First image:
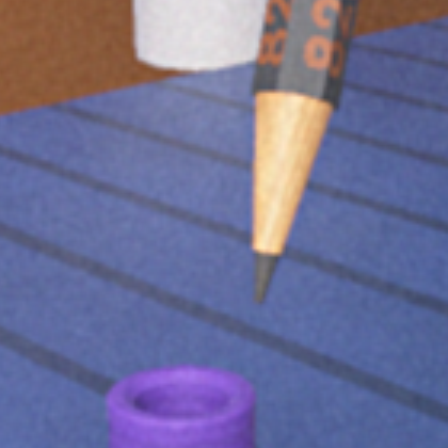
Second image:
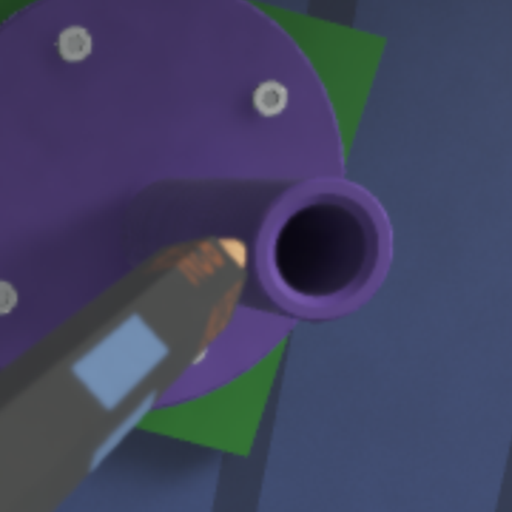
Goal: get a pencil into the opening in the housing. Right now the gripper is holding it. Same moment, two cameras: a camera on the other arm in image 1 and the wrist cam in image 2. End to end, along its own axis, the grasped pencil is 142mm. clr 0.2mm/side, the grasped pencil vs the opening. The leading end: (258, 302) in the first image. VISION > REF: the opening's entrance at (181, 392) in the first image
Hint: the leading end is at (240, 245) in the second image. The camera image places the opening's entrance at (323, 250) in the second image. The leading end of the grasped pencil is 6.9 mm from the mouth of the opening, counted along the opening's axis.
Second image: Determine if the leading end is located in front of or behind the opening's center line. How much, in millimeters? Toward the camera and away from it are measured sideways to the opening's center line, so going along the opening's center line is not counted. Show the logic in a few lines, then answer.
The second image: leading end at (240, 245), opening at (323, 250)
The first image: leading end at (258, 302), opening at (181, 392)
Let g be the gap along the axis, d the offset away from the second image's camera, and s the offset downward in the second image
s ≈ 0.5 mm
In the second image it looks -8.2 mm out along the axis: 0.31 g + 0.95 d = -8.2
In the first image it looks 9.1 mm out along the axis: 0.92 g - 0.24 d + 0.31 s = 9.1
Solving: g = 6.9 mm, d = -10.9 mm
Answer: in front, 10.9 mm
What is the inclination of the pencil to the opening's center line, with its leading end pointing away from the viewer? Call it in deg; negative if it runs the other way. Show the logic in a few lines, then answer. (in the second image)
Leading end at (240, 245)
50 mm back along its center line: (122, 351)
If it were straight, that would be at (420, 269)
The difference has a component of 256.8 px toward the viewer
At about 12.64 px/mm, that's 256.8 / 12.64 = 20.3 mm
Its tail end leans asin(20.3 / 50) = 24° that way, so its leading end points away from the viewer
Answer: 24
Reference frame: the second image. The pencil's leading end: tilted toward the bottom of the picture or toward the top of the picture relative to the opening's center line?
up
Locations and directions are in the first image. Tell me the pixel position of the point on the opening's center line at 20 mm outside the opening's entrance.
(175, 205)
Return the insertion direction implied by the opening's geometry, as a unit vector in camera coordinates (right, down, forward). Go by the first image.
[0.04, 0.91, 0.40]
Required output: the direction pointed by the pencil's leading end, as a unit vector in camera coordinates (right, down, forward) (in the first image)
[-0.18, 0.98, 0.01]
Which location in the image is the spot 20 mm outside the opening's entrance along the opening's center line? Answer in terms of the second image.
(389, 259)
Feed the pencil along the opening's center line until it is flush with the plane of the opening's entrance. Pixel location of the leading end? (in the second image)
(222, 242)
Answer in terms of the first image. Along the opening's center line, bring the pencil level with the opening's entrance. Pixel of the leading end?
(258, 363)
